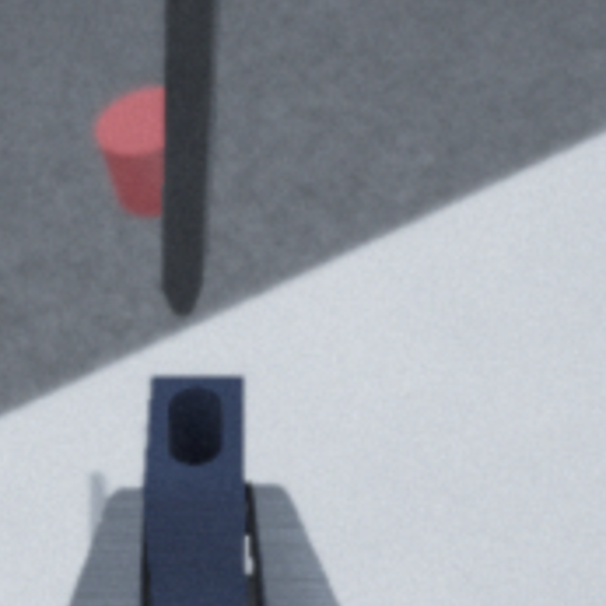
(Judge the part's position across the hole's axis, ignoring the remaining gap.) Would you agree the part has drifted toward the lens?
Yes

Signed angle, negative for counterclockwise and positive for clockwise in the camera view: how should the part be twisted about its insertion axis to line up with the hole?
-6°

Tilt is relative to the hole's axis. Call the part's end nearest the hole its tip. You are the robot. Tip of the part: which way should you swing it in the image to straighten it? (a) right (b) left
a

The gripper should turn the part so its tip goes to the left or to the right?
So the tip goes to the right.

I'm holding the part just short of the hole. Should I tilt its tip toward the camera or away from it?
Toward the camera.

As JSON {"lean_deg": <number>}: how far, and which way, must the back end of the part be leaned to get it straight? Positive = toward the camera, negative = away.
{"lean_deg": -2}

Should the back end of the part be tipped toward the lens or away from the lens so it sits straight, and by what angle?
Away from the lens, 2°
